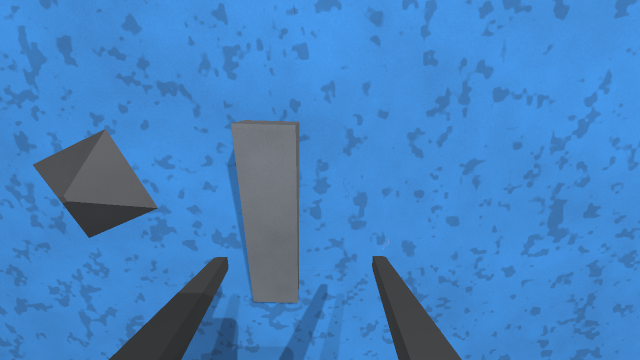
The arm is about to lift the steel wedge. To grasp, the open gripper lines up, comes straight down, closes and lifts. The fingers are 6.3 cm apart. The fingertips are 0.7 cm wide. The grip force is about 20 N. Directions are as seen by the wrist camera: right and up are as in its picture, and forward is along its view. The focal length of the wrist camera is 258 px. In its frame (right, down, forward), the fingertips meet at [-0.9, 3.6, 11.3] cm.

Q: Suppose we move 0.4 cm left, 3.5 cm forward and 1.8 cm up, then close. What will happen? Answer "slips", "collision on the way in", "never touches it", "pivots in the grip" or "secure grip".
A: secure grip
